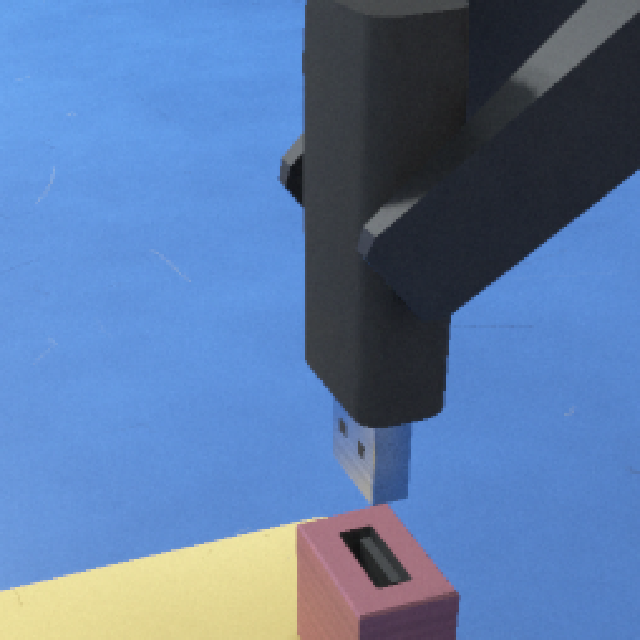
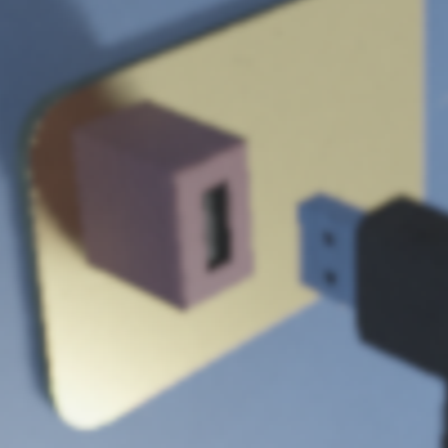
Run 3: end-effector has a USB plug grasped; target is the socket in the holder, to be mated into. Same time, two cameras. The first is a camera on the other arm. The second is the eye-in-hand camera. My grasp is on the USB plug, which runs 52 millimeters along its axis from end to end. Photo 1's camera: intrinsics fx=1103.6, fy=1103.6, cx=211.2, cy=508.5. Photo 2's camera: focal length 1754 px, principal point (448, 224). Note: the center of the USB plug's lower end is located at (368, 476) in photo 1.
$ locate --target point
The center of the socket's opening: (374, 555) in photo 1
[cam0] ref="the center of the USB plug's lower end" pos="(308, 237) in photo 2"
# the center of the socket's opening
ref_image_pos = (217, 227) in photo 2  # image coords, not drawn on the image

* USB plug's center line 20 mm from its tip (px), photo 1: (373, 319)
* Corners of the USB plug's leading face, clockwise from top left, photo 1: (331, 454), (366, 447), (408, 499), (372, 508)
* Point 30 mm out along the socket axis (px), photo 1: (381, 340)
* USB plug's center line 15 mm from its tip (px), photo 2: (399, 276)
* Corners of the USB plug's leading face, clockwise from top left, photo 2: (294, 201), (319, 188), (322, 272), (297, 286)
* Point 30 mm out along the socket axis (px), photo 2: (392, 304)
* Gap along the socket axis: 14.1 mm
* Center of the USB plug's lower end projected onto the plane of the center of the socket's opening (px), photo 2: (229, 203)
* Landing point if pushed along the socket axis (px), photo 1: (365, 571)
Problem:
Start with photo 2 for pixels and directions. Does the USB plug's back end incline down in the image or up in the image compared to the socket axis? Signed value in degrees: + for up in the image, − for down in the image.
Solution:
0
